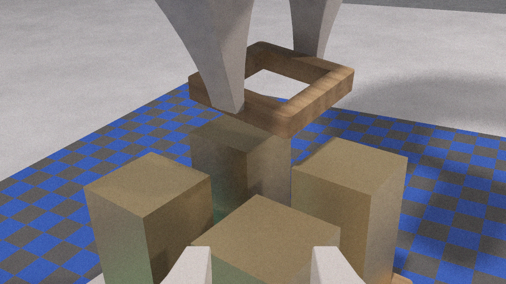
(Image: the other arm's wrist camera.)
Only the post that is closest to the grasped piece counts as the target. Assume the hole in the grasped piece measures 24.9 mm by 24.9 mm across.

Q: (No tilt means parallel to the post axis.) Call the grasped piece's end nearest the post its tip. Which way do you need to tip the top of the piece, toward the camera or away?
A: away
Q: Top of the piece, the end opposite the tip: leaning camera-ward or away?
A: Camera-ward
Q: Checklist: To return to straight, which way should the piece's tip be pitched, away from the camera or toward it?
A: The tip should be pitched 7° toward the camera.
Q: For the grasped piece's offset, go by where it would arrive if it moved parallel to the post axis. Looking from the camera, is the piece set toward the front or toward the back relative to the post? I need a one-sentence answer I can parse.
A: It is set toward the front.
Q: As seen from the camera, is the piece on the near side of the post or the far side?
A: near
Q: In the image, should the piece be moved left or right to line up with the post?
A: Left
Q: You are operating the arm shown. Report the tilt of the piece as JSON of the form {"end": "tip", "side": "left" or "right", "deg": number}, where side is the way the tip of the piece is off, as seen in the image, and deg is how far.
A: {"end": "tip", "side": "left", "deg": 2}
